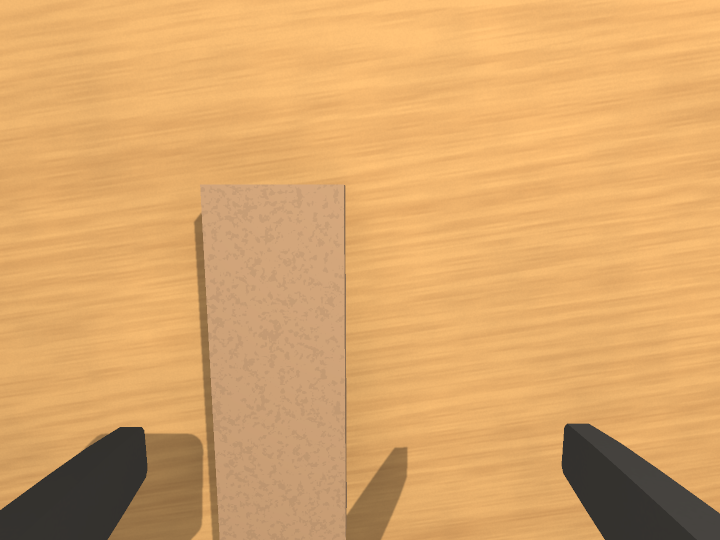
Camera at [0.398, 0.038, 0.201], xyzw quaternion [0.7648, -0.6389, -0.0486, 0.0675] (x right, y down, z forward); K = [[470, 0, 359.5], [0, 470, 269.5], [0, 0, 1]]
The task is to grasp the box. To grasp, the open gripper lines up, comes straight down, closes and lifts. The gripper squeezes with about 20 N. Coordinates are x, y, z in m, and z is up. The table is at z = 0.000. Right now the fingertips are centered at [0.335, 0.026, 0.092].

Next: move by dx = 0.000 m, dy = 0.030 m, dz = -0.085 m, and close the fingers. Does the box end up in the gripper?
Yes

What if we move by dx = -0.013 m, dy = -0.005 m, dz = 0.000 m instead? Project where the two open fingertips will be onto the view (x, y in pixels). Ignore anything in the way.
[162, 498] and [571, 494]

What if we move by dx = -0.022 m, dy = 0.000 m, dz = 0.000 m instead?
[136, 528] and [541, 524]
